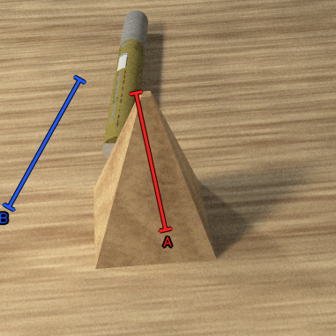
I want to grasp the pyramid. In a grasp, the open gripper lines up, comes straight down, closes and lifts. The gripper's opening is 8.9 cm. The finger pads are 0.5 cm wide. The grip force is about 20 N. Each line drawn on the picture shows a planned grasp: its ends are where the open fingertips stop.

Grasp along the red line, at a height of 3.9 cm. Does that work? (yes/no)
yes
